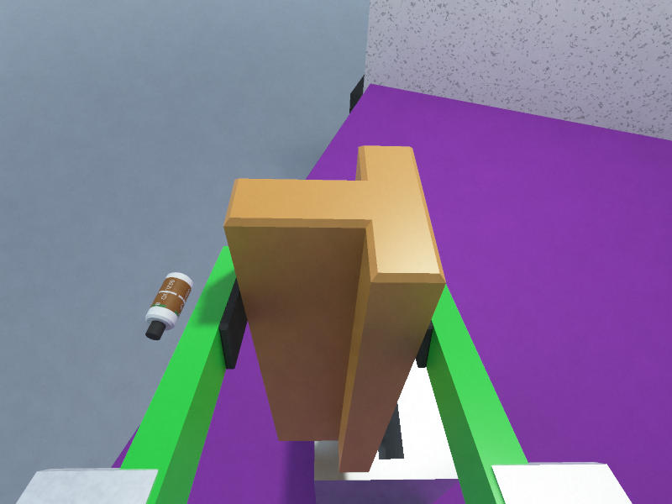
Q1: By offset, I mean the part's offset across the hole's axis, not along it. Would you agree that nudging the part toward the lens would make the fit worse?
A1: Yes
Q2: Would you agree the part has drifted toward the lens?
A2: Yes
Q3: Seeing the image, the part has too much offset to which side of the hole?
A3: The left
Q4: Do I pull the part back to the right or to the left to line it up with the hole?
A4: right
